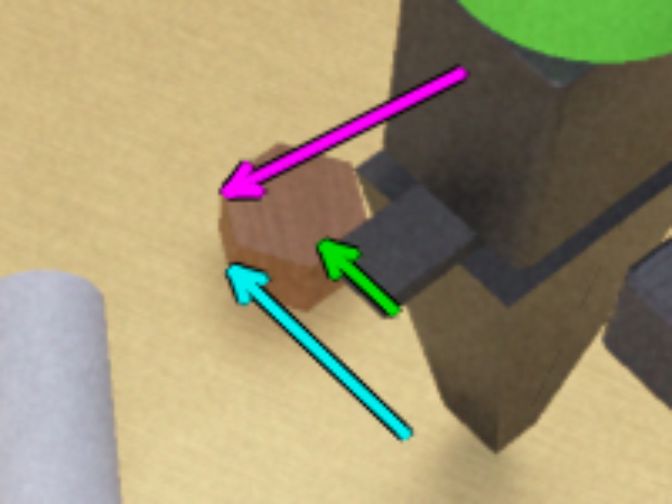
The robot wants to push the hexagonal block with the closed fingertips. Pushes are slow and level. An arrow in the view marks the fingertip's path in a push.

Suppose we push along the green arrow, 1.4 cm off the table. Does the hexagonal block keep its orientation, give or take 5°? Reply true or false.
true
